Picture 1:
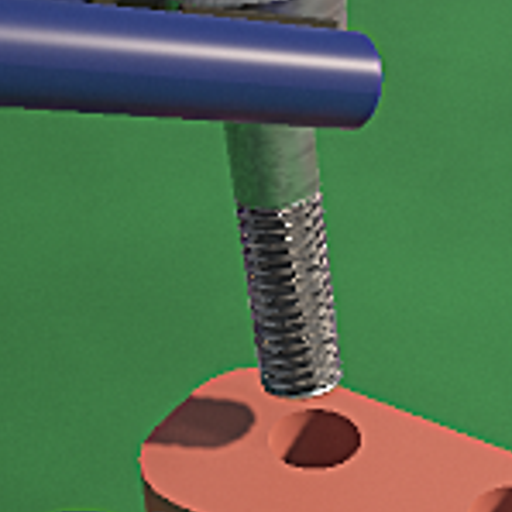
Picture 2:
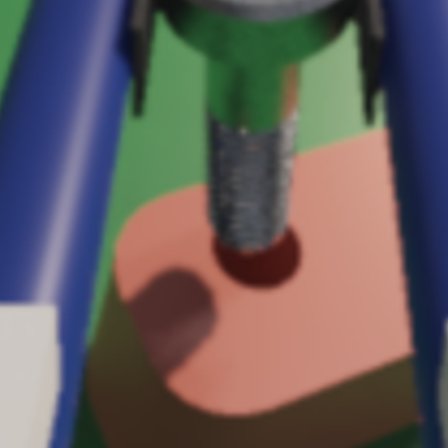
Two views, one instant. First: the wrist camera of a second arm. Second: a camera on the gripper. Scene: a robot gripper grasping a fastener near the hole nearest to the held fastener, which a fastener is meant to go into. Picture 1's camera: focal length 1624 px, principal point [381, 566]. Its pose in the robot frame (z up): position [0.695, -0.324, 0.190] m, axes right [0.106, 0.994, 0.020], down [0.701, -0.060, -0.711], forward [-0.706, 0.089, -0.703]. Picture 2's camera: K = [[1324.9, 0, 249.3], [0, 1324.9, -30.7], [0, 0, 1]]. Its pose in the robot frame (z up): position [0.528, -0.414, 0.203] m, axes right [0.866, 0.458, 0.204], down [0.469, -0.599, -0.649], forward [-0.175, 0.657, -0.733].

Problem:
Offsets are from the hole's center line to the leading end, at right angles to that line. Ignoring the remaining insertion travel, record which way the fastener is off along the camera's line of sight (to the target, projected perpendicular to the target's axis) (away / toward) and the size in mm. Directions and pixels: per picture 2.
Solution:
Toward, 1.1 mm
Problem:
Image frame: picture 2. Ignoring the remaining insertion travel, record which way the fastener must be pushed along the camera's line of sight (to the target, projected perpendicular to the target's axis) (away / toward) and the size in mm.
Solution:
Away, 1.1 mm
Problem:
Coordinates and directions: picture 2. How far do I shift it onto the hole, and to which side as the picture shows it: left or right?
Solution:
3.0 mm to the right
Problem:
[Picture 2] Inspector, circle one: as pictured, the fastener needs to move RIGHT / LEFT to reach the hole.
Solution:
Right
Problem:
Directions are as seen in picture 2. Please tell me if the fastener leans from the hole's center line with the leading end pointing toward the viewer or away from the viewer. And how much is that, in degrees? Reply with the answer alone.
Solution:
4° away
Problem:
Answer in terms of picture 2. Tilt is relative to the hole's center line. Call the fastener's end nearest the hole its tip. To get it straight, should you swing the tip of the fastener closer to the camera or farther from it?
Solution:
closer
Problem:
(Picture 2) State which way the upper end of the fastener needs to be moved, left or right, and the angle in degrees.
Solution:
Right, 10 degrees
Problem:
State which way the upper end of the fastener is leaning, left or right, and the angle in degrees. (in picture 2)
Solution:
Left, 10 degrees
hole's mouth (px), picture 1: [314, 438]
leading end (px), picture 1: [301, 381]
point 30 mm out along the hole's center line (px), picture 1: [312, 265]
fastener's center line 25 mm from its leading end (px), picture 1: [280, 218]
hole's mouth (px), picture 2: [257, 248]
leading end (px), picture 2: [247, 215]
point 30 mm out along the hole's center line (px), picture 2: [305, 132]
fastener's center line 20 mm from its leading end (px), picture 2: [250, 134]
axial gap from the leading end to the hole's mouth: 0.85 cm
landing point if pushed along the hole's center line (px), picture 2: [235, 246]
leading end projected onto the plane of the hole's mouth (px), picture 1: [302, 427]
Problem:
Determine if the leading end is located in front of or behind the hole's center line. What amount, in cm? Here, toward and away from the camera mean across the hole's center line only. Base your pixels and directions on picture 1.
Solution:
0.27 cm behind
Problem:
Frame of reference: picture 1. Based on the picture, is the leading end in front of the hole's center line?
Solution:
no
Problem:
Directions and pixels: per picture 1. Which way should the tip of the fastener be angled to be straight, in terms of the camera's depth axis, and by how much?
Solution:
Away from the camera, 9°
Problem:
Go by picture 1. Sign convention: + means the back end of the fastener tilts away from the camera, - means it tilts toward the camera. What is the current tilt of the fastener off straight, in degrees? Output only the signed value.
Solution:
+9
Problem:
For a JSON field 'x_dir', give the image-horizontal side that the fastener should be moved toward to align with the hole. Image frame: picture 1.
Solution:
right
